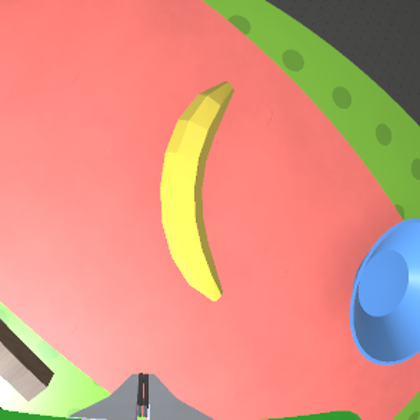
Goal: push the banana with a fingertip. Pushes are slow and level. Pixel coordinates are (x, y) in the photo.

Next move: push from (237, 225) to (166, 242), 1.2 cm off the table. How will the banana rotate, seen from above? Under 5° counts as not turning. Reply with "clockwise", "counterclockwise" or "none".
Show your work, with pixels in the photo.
In the photo, it goes mostly left.
The center of mass is at (192, 189).
The push's line passes below the center of mass.
Pushing left, below the center of mass, turns it clockwise.
Answer: clockwise
